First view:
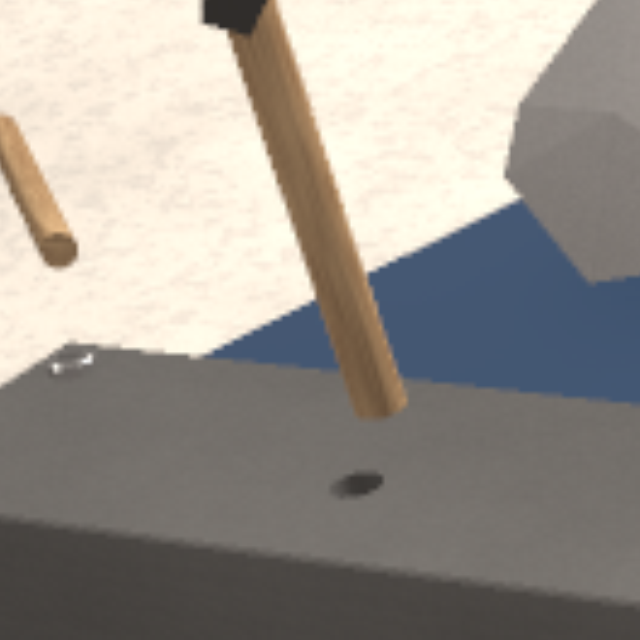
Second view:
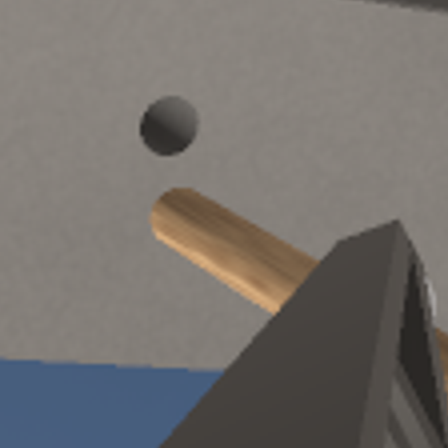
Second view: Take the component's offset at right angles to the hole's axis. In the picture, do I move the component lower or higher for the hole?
Move it higher in the picture.

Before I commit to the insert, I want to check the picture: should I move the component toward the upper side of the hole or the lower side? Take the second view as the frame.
Move it toward the upper side in the picture.

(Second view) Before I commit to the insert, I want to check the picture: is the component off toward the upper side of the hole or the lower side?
It's off toward the lower side in the picture.

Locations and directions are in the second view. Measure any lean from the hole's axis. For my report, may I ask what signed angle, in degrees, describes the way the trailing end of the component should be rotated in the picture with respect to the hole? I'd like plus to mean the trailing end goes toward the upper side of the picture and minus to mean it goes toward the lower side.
-4°

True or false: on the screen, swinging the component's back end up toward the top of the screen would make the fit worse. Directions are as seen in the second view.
True

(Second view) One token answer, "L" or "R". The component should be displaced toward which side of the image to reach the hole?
R
